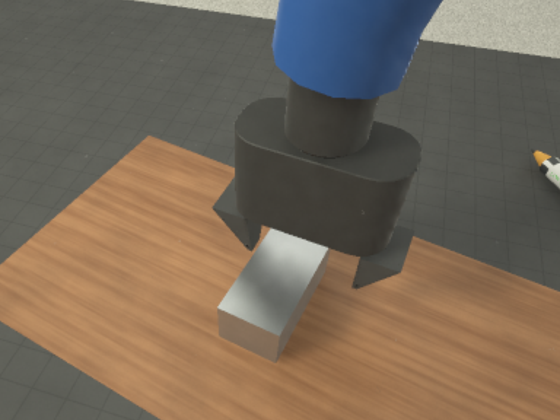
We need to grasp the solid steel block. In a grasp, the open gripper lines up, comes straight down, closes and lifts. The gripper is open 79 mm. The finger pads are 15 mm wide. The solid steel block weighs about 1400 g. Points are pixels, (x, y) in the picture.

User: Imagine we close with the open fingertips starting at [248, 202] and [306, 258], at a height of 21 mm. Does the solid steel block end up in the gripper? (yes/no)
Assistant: no
